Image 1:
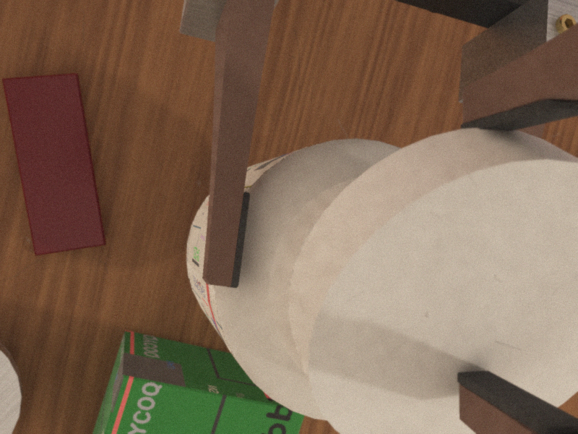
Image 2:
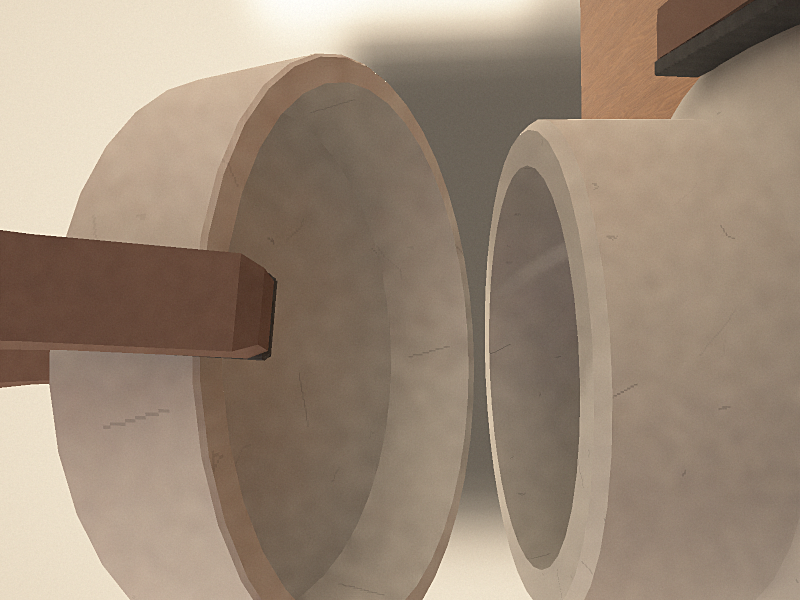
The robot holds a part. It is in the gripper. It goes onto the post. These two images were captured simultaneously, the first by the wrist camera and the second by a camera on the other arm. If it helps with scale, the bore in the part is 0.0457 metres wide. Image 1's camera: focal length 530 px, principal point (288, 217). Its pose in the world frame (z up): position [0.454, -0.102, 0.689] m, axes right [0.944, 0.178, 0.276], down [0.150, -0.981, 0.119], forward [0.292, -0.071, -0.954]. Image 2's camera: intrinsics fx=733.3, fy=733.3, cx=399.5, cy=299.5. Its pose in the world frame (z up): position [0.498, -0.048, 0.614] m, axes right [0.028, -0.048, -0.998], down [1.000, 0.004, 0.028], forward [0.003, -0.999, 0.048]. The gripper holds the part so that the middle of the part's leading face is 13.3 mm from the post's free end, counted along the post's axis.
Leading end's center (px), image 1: (445, 282)
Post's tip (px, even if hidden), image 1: (410, 297)
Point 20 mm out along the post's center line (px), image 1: (479, 320)
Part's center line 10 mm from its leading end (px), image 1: (479, 323)
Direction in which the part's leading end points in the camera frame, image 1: [-0.22, -0.47, 0.85]
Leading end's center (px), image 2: (384, 347)
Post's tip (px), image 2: (522, 363)
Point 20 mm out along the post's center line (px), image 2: (311, 367)
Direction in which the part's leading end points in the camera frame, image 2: [0.91, -0.06, -0.41]
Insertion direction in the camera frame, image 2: [1.00, -0.02, 0.05]
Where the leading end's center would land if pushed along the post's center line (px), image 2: (533, 344)
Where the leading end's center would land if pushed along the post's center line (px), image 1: (403, 271)

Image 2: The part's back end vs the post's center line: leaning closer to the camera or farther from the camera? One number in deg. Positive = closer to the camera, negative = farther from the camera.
-27

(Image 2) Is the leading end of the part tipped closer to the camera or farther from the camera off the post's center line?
Closer

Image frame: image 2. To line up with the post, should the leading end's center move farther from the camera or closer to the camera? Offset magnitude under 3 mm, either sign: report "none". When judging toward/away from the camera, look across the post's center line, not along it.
Farther

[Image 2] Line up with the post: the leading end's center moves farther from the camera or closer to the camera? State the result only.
Farther
